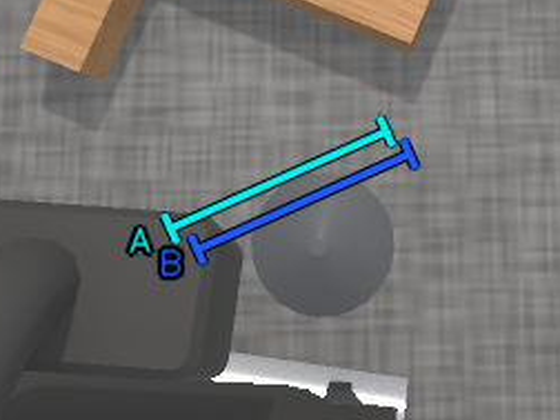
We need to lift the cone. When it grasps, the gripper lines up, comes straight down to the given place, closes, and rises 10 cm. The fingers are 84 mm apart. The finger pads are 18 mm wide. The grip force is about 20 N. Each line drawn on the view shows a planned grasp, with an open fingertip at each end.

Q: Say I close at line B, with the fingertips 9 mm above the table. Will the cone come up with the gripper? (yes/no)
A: no
